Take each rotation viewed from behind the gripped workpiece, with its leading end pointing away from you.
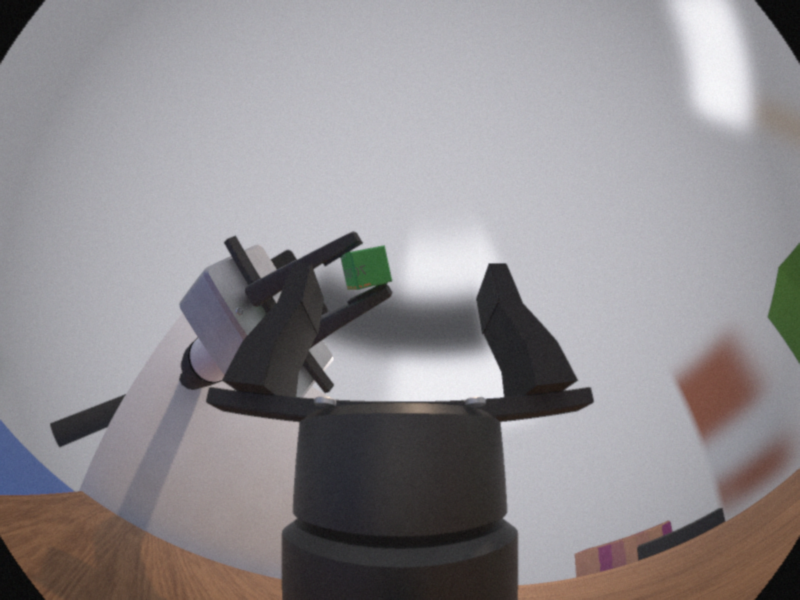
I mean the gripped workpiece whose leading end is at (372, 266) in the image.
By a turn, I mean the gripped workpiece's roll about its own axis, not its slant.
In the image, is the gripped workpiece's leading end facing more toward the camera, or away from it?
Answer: toward

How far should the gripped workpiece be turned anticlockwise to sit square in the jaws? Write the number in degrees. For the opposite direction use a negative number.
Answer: -20

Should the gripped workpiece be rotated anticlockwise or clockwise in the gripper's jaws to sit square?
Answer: clockwise
